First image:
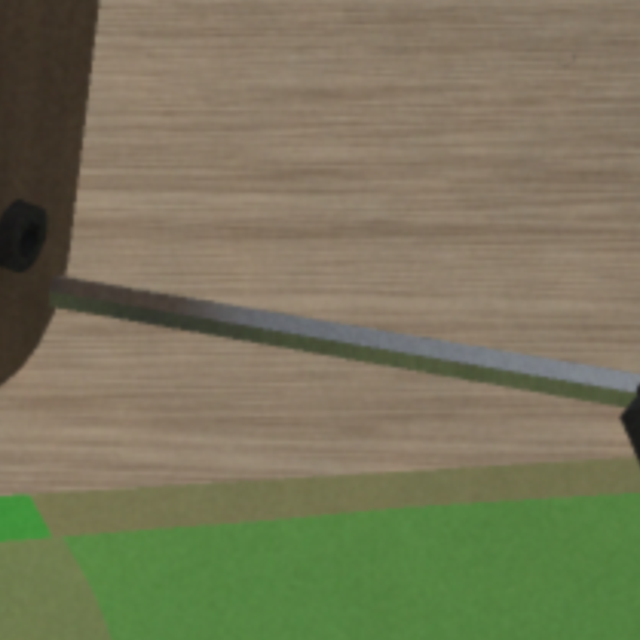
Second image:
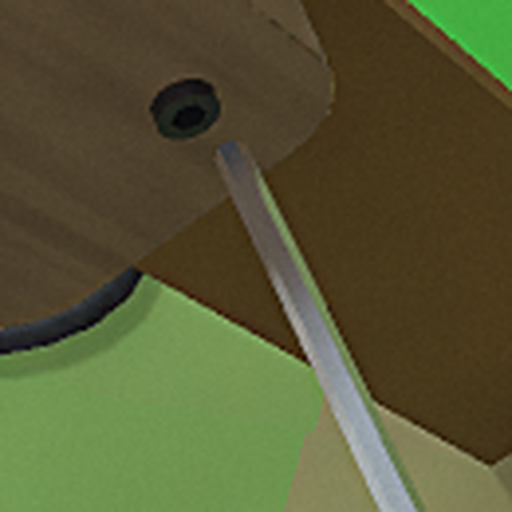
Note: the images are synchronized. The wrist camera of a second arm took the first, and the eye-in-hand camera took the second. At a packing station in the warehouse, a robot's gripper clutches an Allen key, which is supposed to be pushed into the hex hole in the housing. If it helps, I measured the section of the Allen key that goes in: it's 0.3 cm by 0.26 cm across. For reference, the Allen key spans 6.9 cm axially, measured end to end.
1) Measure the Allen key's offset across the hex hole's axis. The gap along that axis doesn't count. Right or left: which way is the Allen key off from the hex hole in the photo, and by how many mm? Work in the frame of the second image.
Right, 2.2 mm

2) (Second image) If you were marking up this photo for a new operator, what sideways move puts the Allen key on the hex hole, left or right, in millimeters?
Left, 2.2 mm

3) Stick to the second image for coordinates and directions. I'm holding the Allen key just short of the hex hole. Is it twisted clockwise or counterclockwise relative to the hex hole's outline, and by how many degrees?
Counterclockwise, 10 degrees.

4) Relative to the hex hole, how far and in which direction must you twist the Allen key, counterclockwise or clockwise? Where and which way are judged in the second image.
Twist it 10° clockwise.

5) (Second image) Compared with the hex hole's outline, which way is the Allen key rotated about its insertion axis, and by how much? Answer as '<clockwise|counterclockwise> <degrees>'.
counterclockwise 10

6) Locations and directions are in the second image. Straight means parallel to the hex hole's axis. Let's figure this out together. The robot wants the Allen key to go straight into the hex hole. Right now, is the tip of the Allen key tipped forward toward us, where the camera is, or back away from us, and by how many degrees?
Back away from us, 9 degrees.

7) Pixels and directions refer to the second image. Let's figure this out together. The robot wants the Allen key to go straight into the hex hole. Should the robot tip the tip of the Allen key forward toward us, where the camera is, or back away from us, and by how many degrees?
Forward toward us, 9 degrees.

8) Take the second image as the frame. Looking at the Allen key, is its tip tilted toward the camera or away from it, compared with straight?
away

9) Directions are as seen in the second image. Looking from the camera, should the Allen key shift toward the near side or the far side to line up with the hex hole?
Near side

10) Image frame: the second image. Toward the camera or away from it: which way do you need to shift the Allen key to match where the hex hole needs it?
Toward

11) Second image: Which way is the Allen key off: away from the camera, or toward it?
away

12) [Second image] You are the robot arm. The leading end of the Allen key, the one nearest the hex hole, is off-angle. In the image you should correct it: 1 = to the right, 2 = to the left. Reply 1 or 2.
1

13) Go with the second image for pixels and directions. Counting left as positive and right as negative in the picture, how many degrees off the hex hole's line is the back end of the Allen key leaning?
-3°

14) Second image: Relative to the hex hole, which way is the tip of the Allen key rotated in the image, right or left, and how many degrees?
Left, 3 degrees
